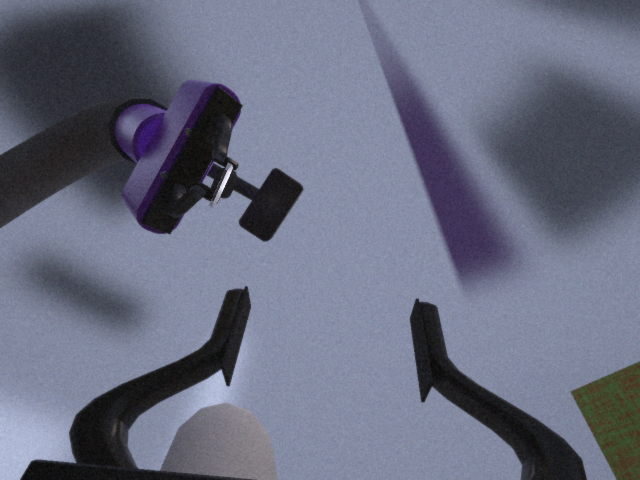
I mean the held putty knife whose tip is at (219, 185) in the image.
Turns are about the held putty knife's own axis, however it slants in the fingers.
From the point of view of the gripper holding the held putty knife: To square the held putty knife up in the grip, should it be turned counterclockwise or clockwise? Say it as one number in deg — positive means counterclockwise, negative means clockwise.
5
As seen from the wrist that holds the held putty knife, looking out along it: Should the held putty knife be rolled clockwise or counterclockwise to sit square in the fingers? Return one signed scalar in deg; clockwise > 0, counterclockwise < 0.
-5
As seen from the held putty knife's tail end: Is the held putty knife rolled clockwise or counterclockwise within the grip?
Clockwise
